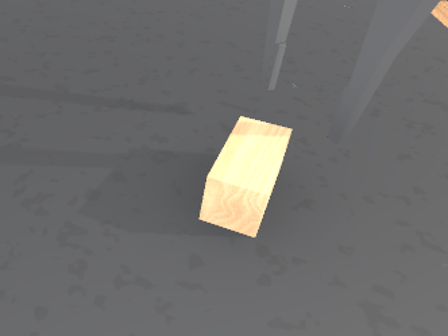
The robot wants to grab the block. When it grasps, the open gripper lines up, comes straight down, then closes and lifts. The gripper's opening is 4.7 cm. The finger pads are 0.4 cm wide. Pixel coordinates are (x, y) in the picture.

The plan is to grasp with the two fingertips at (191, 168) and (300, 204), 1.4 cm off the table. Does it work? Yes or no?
Yes
